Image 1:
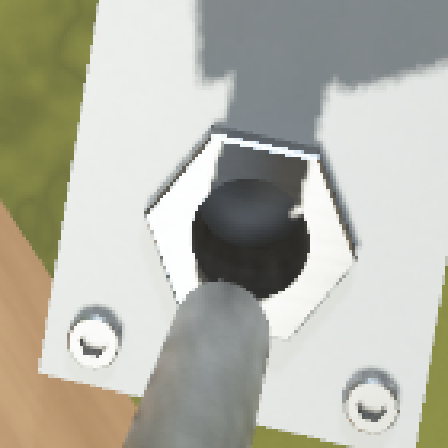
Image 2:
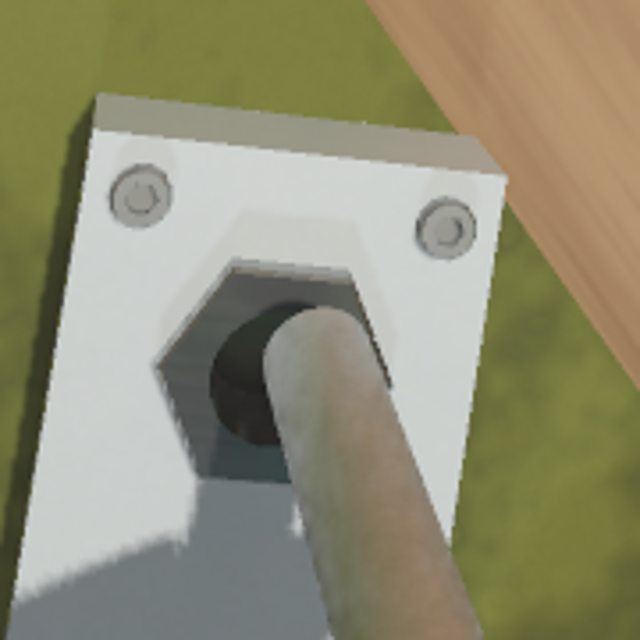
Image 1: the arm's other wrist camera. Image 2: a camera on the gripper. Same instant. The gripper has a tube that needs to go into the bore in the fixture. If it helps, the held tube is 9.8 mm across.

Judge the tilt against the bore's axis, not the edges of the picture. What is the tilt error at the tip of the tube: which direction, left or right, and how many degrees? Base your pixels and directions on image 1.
Right, 4.5°

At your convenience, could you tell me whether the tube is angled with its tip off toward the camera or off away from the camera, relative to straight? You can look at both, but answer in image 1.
Away

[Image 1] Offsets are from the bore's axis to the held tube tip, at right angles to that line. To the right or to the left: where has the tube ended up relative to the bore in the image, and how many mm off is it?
To the left, 2.6 mm

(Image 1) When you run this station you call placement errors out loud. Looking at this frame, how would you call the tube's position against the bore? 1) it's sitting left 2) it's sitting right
1

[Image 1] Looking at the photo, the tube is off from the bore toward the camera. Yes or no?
No

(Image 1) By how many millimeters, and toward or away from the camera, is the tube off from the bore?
5.6 mm away from the camera.

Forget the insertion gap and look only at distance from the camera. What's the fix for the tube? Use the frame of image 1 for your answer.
Move it toward the camera.
